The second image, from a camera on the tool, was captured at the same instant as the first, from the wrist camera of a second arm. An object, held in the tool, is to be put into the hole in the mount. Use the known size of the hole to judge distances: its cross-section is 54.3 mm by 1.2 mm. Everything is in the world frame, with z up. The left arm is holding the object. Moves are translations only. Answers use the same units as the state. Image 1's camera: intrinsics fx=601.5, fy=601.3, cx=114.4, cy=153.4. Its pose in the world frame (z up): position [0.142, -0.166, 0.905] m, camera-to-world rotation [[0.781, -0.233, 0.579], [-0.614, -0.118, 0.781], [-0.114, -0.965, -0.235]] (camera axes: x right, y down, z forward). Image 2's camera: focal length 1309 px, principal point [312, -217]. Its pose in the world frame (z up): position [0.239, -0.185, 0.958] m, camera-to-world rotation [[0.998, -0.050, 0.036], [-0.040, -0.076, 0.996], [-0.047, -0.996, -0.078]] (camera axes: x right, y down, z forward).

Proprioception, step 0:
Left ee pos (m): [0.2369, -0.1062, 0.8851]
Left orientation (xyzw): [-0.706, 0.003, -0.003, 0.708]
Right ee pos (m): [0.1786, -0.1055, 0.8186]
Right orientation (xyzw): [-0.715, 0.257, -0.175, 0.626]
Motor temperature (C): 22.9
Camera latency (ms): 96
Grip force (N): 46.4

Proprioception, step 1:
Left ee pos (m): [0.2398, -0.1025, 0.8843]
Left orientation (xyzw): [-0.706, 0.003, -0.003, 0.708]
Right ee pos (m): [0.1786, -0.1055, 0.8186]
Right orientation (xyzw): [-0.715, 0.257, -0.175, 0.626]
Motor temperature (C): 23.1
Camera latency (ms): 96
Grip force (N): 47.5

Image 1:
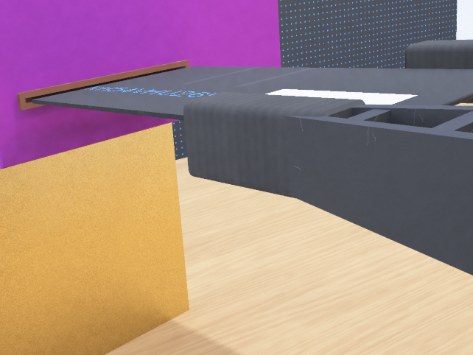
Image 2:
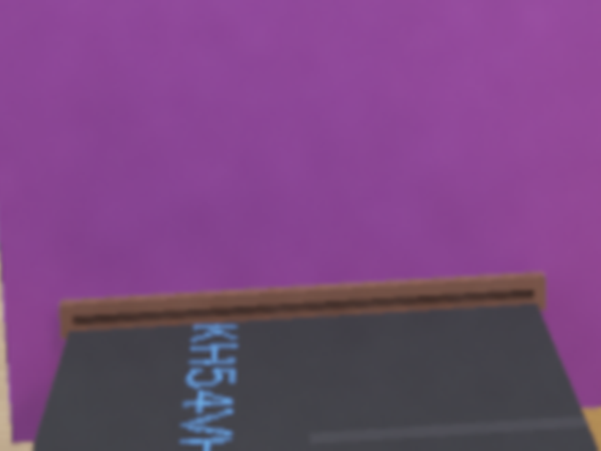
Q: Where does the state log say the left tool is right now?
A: [0.2398, -0.1025, 0.8843]
